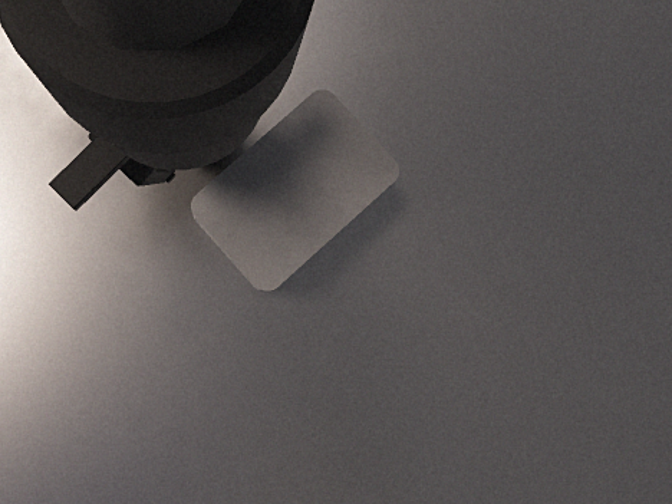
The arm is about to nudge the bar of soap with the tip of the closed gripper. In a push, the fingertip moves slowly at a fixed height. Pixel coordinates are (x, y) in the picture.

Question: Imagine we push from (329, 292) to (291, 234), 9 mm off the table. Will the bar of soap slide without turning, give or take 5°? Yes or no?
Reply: No
